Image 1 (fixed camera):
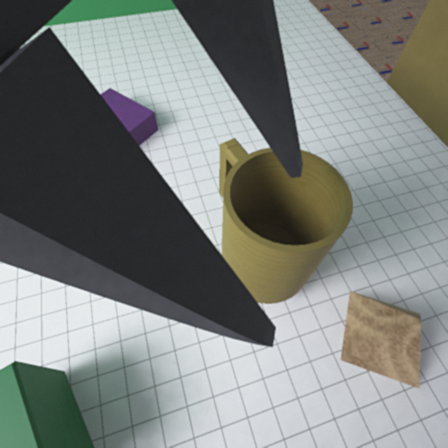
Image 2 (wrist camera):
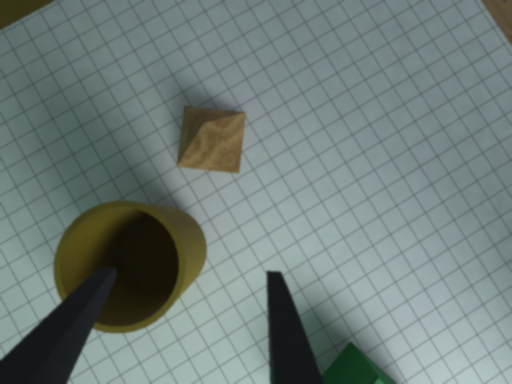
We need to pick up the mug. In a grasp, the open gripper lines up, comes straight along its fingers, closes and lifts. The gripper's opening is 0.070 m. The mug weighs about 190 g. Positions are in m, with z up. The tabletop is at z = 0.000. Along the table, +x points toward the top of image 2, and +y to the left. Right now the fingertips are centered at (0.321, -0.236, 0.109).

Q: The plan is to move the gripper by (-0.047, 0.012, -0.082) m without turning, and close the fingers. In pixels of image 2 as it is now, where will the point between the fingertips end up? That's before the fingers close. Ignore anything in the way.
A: (193, 322)

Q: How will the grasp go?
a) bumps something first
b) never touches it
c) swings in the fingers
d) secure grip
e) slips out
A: b

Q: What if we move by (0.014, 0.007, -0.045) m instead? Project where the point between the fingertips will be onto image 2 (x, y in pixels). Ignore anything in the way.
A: (192, 236)

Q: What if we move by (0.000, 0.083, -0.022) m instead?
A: (39, 266)

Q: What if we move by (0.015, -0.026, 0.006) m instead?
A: (247, 241)

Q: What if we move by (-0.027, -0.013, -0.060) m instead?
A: (227, 300)

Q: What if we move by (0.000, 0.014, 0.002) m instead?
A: (161, 273)

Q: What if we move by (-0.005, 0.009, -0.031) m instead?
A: (185, 272)

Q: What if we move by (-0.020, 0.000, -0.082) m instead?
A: (211, 282)

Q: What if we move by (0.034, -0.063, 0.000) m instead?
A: (324, 200)
